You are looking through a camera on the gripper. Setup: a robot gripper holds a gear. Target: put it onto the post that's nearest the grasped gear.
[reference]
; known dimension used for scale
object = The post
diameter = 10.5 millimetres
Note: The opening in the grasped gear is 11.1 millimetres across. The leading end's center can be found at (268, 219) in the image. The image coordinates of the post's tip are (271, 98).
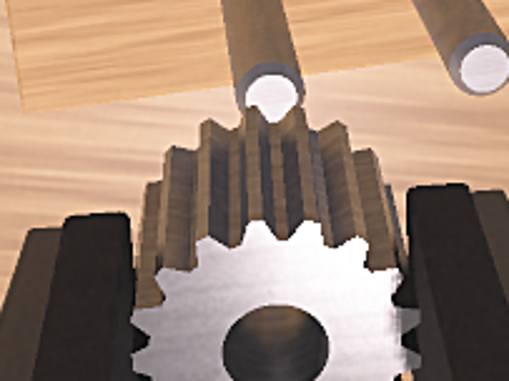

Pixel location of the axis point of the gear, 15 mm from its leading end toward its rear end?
(272, 296)
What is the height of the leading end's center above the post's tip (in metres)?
0.0377 m
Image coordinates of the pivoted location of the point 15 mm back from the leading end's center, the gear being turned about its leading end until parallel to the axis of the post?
(280, 294)
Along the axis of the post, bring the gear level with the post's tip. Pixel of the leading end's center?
(244, 80)
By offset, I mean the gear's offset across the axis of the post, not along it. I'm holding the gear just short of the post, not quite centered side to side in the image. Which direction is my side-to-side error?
Leftward.
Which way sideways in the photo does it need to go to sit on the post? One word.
right
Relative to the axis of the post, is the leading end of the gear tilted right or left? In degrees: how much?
Right, 4°
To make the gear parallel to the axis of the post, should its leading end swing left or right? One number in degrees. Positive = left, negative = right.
4
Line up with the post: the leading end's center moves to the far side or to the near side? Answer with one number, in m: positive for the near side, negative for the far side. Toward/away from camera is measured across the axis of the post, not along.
-0.0038
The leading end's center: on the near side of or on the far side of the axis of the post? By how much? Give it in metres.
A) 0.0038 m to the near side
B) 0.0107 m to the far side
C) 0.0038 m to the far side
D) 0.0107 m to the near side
A
